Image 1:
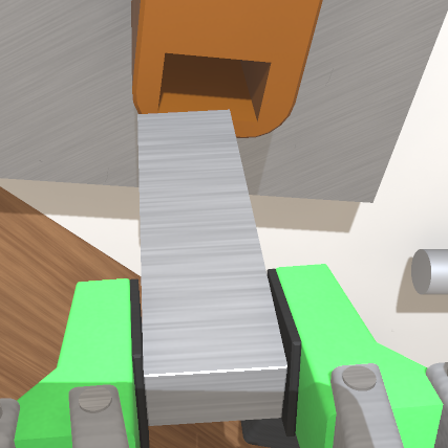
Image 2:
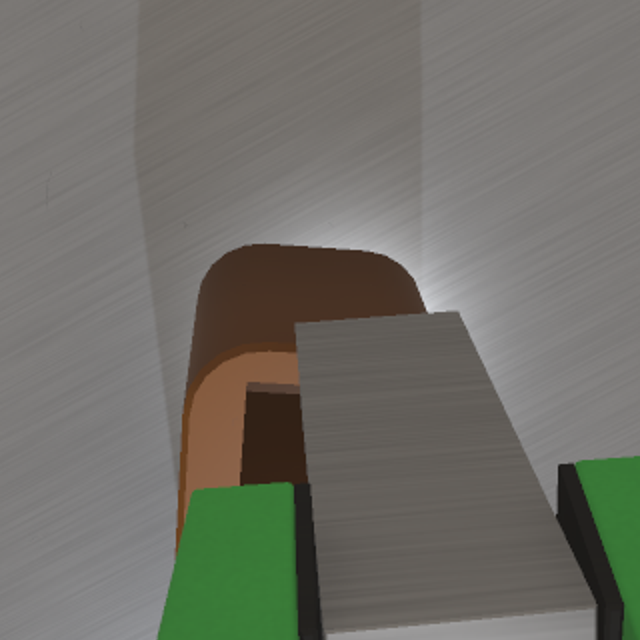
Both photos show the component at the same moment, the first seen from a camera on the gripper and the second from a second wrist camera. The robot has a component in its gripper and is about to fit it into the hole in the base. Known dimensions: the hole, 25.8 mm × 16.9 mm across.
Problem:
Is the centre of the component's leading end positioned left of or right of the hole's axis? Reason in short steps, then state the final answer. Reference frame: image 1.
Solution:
Tip at (184, 135), hole at (213, 88)
Gap along the axis ≈ 1.6 mm
Pushed straight in, it lands at (183, 131)
Its miss has a component of 35.5 px left
Scale that way ≈ 3.97 px/mm
Offset = 35.5 / 3.97 = 8.9 mm
=> left
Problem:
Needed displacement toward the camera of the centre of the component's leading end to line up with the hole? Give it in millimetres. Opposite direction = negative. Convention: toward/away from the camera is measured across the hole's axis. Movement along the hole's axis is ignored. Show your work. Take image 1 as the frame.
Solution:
Image 1: tip at (184, 135), hole at (213, 88)
Image 2: tip at (379, 363), hole at (331, 440)
Let g be the gap along the axis, d the offset away from image 1's camera, and s the offset to the right in image 1
s ≈ -9.0 mm
In image 1 it looks 9.9 mm out along the axis: 0.49 g + 0.87 d + 0.05 s = 9.9
In image 2 it looks -9.9 mm out along the axis: 0.41 g - 0.91 d + 0.06 s = -9.9
Solving: g = 1.6 mm, d = 11.0 mm
=> 11.0
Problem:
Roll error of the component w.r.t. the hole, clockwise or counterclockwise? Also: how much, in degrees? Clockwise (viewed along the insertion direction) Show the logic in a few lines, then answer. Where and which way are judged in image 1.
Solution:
Across its tip, its midline runs from (139, 137) to (229, 132)
Matched to the hole, that would run from (139, 131) to (228, 138)
So it's rolled about 9° counterclockwise
=> 9° counterclockwise
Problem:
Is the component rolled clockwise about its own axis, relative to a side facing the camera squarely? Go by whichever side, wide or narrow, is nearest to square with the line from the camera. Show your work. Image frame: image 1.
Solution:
Across its tip, its midline runs from (139, 137) to (229, 132)
Square to the camera, that would run from (139, 140) to (228, 129)
So it's rolled about 5° clockwise
=> yes
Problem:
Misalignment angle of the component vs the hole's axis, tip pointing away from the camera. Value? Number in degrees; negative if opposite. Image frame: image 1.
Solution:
0
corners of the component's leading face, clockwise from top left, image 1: (137, 113), (229, 109), (228, 155), (140, 160)
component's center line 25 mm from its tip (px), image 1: (191, 194)
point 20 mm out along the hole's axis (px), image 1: (221, 132)
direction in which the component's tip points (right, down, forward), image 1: [-0.05, -0.63, 0.77]
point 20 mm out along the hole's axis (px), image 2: (340, 501)
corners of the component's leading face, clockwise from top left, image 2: (294, 322), (457, 310), (460, 402), (302, 415)
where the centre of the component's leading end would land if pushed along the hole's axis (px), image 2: (378, 359)
